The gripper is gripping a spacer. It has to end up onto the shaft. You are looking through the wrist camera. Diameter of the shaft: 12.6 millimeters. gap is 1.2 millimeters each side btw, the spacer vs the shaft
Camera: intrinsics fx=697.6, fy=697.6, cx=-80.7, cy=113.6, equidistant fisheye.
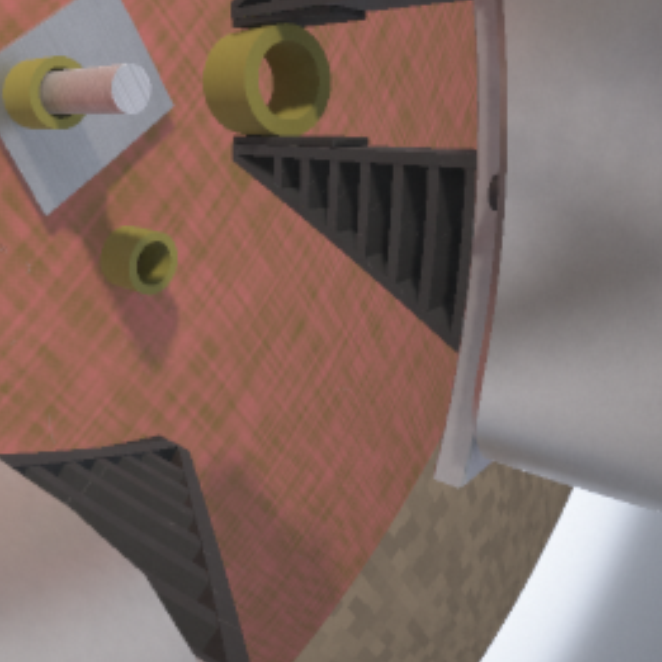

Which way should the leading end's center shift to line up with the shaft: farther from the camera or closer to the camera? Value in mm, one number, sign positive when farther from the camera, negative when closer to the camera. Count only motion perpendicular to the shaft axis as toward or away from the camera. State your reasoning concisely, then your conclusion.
Leading end at (244, 82), shaft at (131, 88)
Gap along the axis ≈ 36.0 mm
Pushed straight on, it lands at (137, 88)
Its miss has a component of 6.4 px farther from the camera
Scale that way ≈ 3.09 px/mm
Offset = 6.4 / 3.09 = 2.1 mm
Answer: -2.1
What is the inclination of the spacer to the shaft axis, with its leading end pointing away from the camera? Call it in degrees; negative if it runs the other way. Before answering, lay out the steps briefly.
If it were straight, the spacer would be seen about 48° from end-on
It's seen about 33° from end-on
Its back end leans 48 - 33 = 15° closer to the camera, so its leading end points farther from the camera
Answer: +15
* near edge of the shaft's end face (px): (111, 89)
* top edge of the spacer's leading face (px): (241, 31)
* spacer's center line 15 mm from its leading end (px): (286, 80)
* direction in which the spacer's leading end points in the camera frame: [-0.12, -0.01, 0.99]
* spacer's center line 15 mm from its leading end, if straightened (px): (300, 79)
